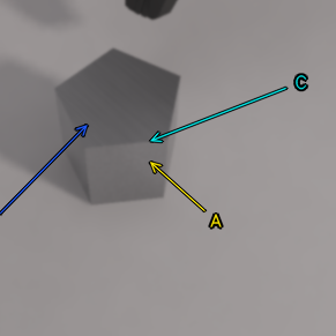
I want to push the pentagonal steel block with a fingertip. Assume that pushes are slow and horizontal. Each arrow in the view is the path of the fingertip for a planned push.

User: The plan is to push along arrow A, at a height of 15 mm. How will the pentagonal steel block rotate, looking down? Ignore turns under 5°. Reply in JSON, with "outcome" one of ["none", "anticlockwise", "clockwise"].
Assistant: {"outcome": "none"}
